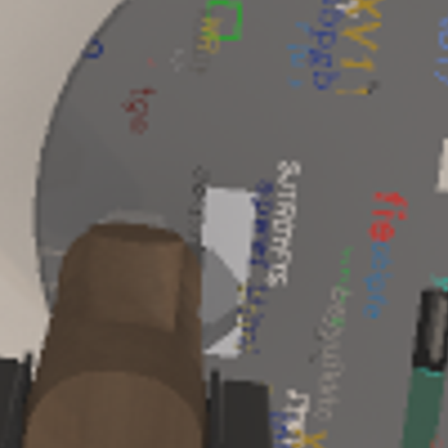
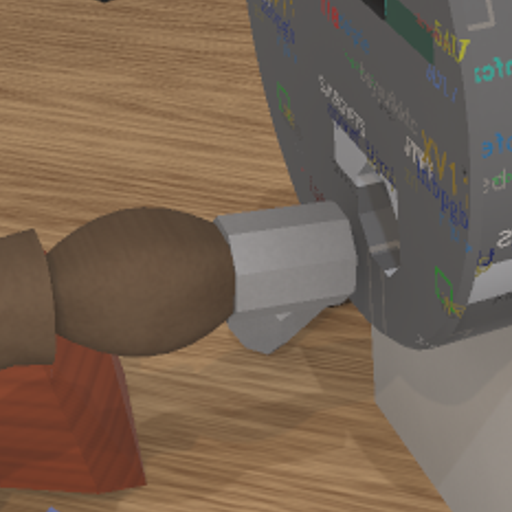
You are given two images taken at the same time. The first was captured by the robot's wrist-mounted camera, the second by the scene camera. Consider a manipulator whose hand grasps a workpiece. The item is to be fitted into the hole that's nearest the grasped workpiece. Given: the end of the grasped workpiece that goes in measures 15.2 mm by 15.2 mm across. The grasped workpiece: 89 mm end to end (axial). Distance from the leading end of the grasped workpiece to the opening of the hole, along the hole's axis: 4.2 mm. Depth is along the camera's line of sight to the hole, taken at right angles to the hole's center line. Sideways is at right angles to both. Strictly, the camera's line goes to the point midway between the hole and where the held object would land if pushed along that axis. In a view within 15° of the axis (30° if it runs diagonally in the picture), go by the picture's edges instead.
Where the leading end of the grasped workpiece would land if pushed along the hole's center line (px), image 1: (136, 253)
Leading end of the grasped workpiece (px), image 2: (340, 251)
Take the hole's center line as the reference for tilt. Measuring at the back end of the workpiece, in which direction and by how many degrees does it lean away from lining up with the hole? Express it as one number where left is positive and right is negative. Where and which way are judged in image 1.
-5°
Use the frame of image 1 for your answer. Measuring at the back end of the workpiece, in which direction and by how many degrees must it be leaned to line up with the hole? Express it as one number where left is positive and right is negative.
+5°
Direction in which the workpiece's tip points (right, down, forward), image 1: [-0.01, -0.20, 0.98]
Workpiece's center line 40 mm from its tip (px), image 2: (79, 290)
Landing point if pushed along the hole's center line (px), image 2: (365, 245)
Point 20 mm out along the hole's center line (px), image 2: (251, 251)
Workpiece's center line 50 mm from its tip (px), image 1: (123, 351)
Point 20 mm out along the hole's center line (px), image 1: (170, 335)
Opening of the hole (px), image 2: (378, 219)
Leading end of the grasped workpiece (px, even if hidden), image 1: (132, 259)
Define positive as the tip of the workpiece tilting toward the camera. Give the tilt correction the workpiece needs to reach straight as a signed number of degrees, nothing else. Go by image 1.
3
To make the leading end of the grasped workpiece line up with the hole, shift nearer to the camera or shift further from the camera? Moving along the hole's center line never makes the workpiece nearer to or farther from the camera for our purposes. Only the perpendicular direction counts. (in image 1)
Further
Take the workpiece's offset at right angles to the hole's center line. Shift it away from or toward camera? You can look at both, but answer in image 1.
Away
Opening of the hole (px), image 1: (184, 299)
